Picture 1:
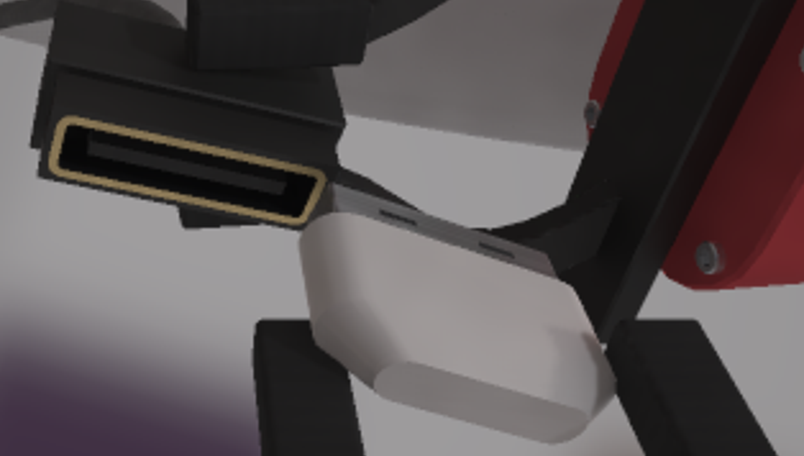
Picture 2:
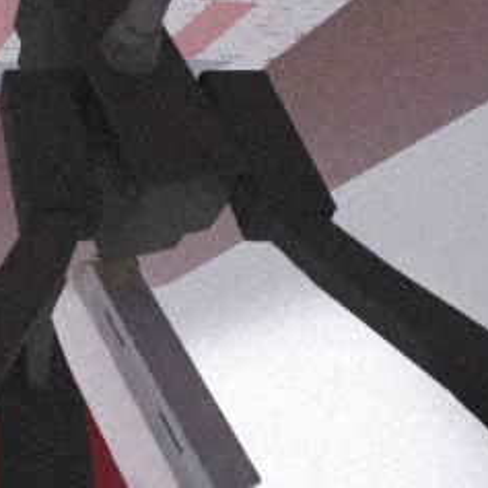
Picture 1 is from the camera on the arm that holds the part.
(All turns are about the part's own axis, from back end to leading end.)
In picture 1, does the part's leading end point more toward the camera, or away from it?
Away
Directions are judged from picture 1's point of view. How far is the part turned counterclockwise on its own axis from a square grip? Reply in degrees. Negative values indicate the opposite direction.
-21.4
